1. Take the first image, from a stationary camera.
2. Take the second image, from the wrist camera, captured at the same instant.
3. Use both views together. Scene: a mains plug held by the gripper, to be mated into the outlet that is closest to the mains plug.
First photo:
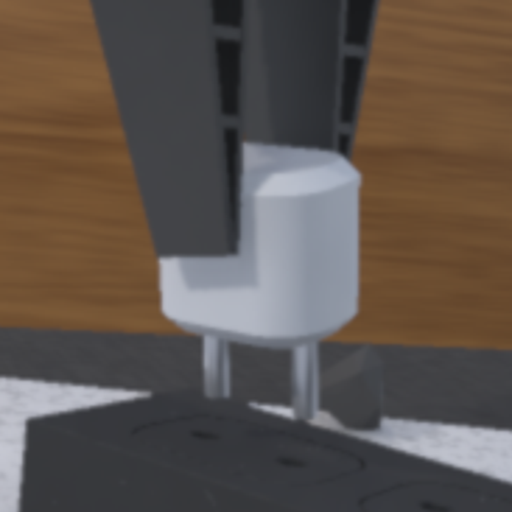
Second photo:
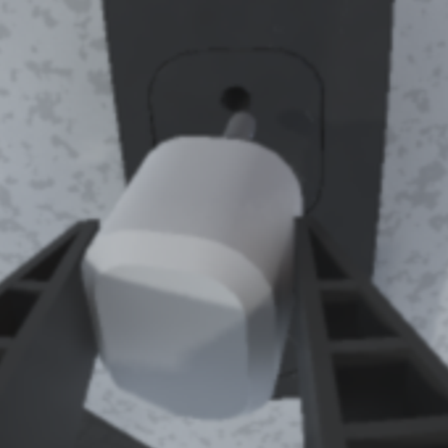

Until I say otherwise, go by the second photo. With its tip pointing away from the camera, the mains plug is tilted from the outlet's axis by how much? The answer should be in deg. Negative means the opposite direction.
2
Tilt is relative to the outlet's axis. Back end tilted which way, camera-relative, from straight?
Toward the camera.
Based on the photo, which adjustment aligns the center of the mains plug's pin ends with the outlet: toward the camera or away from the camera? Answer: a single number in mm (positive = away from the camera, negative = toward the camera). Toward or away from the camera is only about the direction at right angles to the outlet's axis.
-0.4
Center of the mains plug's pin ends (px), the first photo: [260, 406]
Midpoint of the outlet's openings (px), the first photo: [248, 448]
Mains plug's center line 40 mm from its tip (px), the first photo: [256, 182]
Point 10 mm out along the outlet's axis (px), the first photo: [256, 394]
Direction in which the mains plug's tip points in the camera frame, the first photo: [0.05, 0.90, 0.44]
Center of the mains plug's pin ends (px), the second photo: [245, 170]
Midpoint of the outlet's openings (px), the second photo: [238, 145]
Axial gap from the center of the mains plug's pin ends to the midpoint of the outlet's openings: 7.6 mm
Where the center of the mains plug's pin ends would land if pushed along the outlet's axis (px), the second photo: [245, 147]
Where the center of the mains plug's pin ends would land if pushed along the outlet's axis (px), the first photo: [254, 447]
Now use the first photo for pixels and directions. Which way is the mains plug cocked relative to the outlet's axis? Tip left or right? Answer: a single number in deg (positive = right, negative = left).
9
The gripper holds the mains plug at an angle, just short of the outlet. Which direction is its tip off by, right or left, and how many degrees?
Right, 9 degrees
